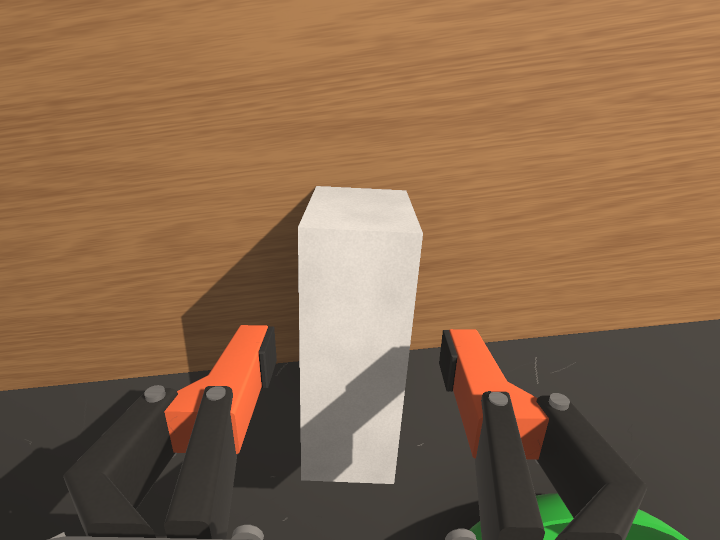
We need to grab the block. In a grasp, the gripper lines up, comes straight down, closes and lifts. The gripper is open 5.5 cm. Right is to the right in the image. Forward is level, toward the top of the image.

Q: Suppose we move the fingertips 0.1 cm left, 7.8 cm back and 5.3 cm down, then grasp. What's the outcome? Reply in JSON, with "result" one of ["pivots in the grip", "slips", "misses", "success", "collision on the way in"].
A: {"result": "success"}

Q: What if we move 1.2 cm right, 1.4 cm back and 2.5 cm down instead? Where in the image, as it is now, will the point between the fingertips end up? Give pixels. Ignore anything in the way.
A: [389, 338]

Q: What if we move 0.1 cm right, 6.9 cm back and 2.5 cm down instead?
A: [360, 440]

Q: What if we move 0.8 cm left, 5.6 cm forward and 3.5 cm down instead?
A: [336, 157]

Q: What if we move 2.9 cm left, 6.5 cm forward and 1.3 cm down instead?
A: [260, 137]

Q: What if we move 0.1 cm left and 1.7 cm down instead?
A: [354, 319]

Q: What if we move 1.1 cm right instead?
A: [390, 344]

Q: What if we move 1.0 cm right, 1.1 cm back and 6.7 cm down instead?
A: [380, 285]

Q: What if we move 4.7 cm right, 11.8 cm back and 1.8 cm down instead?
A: [456, 528]
